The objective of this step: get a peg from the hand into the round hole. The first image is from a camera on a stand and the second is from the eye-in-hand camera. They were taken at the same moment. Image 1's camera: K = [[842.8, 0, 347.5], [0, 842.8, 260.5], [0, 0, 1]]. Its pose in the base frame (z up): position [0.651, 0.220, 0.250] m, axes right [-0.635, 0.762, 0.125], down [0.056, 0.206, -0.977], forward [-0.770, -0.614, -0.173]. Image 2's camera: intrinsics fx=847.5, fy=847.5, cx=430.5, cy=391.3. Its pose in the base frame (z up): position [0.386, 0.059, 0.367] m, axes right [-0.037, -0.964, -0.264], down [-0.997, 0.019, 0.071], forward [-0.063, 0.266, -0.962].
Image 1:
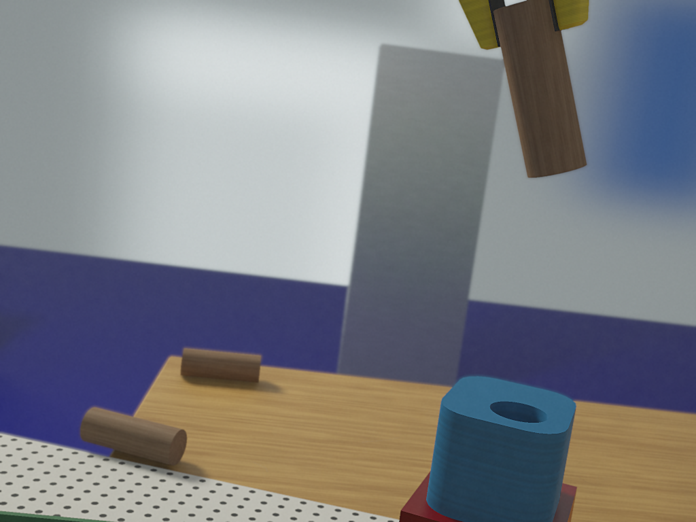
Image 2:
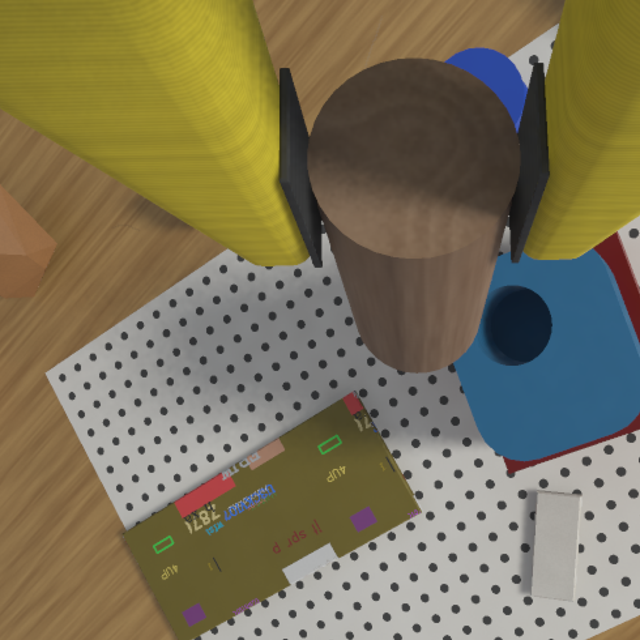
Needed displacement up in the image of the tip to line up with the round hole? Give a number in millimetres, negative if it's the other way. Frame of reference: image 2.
-1.8
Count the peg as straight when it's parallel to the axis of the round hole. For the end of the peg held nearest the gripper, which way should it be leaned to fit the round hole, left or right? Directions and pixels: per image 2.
left
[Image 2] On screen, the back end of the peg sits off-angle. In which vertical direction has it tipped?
Up
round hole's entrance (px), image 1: (518, 411)
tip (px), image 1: (557, 170)
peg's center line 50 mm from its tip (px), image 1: (526, 19)
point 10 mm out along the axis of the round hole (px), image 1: (523, 384)
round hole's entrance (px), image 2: (511, 325)
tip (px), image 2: (417, 311)
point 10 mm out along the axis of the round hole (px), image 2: (504, 325)
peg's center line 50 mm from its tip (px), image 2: (414, 179)
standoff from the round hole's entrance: 84.8 mm
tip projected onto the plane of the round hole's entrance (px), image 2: (511, 318)
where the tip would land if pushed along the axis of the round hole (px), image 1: (516, 412)
